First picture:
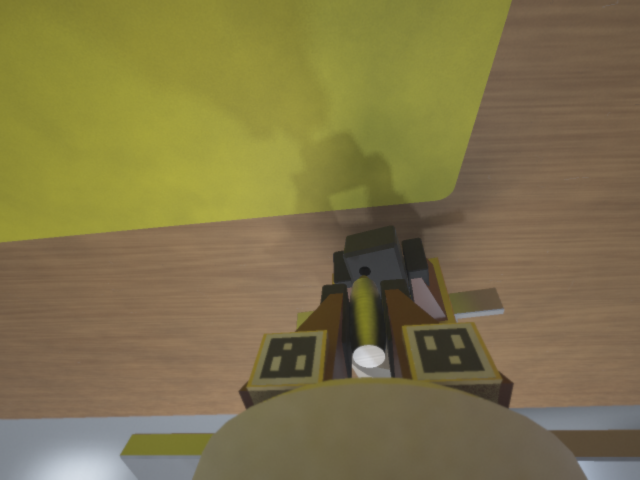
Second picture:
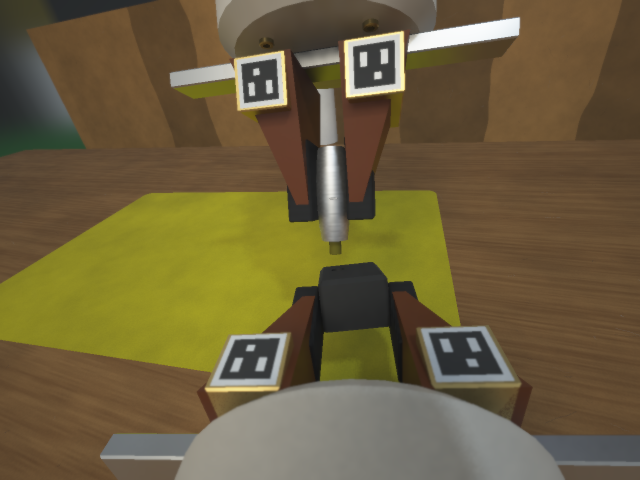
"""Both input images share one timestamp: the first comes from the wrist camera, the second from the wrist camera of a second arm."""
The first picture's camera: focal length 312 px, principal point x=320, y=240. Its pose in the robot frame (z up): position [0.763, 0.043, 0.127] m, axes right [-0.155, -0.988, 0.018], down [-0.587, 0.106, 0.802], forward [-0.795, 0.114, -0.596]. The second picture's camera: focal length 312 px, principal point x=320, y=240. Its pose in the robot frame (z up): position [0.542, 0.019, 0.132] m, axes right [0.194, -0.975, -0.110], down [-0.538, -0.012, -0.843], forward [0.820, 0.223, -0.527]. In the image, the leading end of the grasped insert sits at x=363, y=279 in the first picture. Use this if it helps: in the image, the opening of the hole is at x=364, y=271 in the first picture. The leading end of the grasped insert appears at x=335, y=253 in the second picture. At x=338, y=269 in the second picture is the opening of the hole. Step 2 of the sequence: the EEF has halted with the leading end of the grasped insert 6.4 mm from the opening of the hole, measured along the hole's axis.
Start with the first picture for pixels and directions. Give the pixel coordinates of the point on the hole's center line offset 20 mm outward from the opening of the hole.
x=363, y=300
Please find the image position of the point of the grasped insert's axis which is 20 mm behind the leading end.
x=365, y=311
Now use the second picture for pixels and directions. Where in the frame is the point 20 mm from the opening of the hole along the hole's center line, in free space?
x=332, y=220
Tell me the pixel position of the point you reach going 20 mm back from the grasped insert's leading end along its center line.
x=333, y=203
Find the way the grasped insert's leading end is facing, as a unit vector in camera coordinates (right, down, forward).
[0.05, 0.99, 0.12]
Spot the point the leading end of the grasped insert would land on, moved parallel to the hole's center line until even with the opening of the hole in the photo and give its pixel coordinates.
x=337, y=269
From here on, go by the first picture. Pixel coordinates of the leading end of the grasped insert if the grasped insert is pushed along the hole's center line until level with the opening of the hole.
x=364, y=271
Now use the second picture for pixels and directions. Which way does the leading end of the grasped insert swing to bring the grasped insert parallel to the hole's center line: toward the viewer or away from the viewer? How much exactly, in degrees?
1° toward
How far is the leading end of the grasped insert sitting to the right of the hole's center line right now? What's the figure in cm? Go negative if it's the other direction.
-0.03
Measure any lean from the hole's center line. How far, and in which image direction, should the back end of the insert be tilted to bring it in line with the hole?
4° to the left
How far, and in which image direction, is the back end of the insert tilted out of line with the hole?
4° to the right
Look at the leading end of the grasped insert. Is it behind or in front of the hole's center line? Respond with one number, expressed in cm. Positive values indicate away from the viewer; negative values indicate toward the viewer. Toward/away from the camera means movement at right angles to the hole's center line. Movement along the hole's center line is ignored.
0.00
